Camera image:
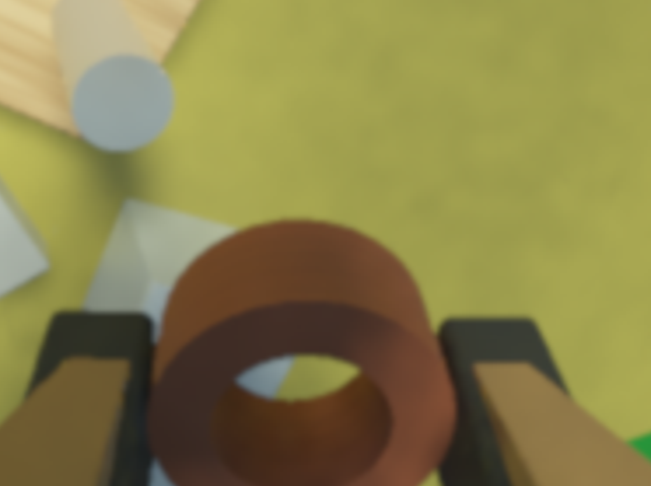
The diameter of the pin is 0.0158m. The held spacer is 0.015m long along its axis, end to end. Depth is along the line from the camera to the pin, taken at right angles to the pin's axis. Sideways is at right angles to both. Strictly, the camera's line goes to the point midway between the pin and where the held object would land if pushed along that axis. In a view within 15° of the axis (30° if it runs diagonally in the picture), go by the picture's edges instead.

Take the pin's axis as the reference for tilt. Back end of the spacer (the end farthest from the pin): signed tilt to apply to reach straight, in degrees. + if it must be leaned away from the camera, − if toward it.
7.0°

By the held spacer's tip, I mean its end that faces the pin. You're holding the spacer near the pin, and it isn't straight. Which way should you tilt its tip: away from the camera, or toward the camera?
toward

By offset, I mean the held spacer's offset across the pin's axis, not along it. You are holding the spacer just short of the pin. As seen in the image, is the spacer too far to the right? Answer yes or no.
Yes

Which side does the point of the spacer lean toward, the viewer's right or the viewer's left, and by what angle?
The viewer's right, 13.6°

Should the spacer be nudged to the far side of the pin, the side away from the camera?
No
